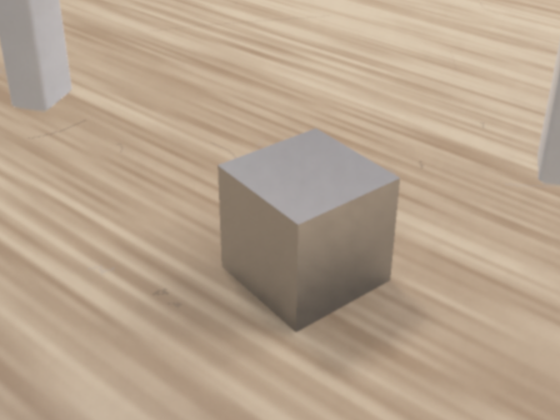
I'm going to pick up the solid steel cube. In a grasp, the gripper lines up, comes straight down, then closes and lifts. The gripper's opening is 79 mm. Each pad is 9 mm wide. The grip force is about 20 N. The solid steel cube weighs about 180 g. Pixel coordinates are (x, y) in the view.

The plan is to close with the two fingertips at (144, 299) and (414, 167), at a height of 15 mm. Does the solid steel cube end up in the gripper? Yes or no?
Yes
